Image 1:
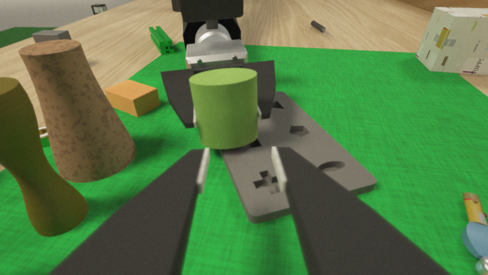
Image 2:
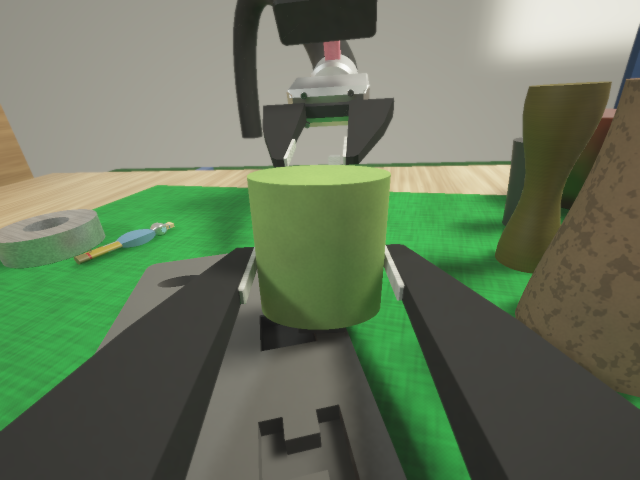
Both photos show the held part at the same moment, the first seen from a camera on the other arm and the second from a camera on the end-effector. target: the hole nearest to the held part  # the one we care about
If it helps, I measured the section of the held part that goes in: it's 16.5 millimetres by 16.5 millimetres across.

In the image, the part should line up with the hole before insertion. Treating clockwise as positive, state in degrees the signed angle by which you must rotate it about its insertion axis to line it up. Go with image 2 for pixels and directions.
-10.0°

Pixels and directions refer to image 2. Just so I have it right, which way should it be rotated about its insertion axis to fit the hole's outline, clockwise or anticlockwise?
Anticlockwise

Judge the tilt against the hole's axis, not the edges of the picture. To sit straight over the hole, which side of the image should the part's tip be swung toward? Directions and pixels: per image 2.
Right

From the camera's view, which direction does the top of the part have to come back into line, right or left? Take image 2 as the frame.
Left

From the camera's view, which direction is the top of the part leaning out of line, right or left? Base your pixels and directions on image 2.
Right

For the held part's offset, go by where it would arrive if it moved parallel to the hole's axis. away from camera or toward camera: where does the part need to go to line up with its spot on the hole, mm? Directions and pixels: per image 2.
toward camera, 2 mm

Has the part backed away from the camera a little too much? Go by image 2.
Yes

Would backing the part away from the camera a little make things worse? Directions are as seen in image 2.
Yes

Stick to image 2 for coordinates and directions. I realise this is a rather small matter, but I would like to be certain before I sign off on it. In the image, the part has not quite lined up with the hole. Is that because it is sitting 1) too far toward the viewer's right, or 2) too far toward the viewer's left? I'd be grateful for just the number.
1

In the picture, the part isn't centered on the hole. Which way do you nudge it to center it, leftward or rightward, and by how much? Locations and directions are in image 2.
Leftward, 13 mm
